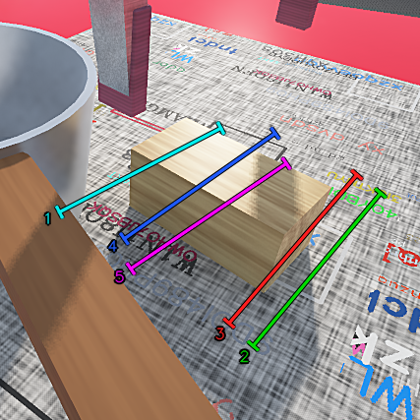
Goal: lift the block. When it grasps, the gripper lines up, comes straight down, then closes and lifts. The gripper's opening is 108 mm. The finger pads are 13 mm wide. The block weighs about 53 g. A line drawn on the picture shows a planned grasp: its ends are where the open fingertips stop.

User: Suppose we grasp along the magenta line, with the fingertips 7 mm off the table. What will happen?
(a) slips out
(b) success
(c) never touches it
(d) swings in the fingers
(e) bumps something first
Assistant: b
